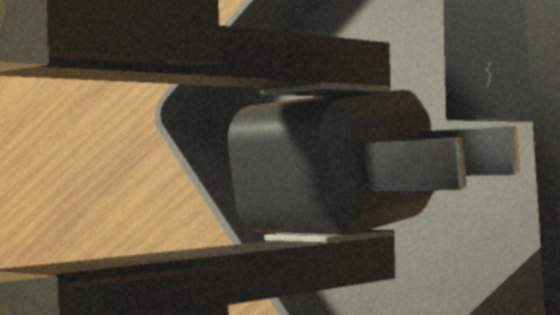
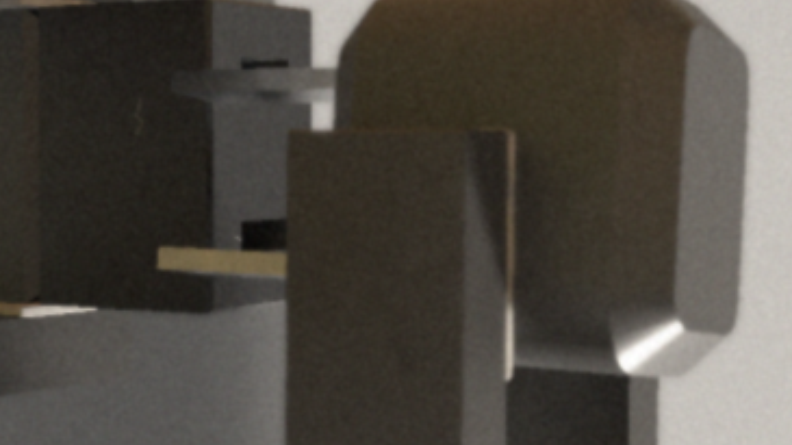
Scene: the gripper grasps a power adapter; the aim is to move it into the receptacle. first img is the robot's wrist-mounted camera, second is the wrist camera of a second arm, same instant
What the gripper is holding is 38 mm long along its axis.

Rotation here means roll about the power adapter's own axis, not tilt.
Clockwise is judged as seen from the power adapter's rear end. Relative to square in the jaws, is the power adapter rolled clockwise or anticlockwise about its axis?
clockwise
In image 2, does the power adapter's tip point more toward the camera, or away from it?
away
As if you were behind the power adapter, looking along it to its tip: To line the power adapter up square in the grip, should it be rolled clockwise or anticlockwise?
anticlockwise
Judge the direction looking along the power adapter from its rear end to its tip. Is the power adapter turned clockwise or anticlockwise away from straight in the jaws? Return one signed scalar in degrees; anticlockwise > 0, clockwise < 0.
-7
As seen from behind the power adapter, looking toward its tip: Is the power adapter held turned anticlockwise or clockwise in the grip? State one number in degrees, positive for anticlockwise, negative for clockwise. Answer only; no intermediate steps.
-7
